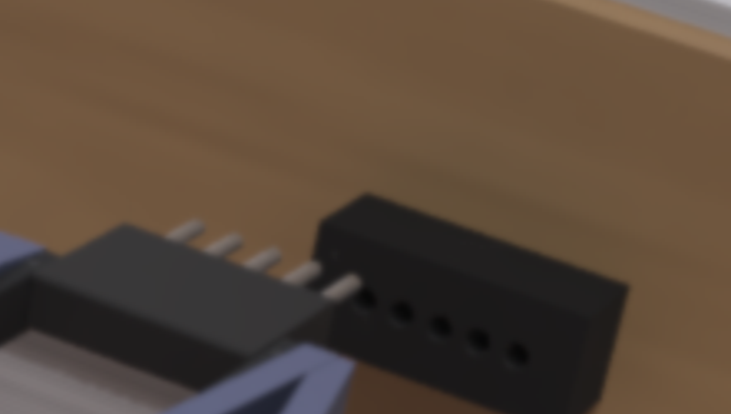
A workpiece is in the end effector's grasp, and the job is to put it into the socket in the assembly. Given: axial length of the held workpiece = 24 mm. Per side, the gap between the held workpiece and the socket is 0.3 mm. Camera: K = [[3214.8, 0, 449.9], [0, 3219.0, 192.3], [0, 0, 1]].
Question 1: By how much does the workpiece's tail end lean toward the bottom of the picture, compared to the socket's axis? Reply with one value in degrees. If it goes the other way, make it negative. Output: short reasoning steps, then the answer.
Tip at (274, 255)
20 mm back along its center line: (162, 324)
If it were straight, that would be at (162, 324)
The difference has a component of 0.0 px toward the bottom of the picture
At about 12.81 px/mm, that's 0.0 / 12.81 = 0.0 mm
Its tail end leans asin(0.0 / 20) = 0° that way
Final answer: 0
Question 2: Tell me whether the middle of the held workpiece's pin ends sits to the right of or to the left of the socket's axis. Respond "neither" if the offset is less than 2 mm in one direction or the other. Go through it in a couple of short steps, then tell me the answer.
Tip at (274, 255), socket at (439, 328)
Gap along the axis ≈ 11.5 mm
Pushed straight in, it lands at (331, 219)
Its miss has a component of 107.8 px to the left
Scale that way ≈ 11.14 px/mm
Offset = 107.8 / 11.14 = 9.7 mm
Final answer: left
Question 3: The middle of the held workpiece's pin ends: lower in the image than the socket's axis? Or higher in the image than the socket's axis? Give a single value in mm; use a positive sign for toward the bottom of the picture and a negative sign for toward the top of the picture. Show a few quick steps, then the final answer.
Tip at (274, 255), socket at (439, 328)
Gap along the axis ≈ 11.5 mm
Pushed straight in, it lands at (331, 219)
Its miss has a component of 96.0 px toward the top of the picture
Scale that way ≈ 11.54 px/mm
Offset = 96.0 / 11.54 = 8.3 mm
Final answer: -8.3
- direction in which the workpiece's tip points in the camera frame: [0.37, -0.24, 0.90]
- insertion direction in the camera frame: [0.37, -0.24, 0.90]
